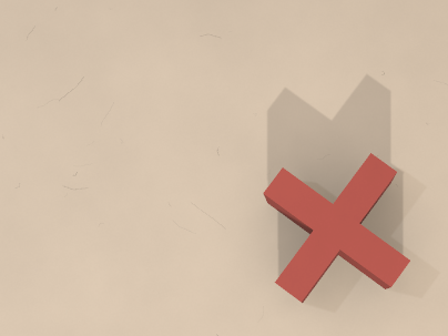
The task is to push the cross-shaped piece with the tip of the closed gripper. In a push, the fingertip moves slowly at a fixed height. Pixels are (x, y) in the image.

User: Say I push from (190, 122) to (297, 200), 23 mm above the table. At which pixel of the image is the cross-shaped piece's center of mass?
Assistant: (335, 230)

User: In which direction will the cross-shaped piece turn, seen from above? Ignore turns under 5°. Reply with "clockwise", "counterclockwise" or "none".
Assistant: none
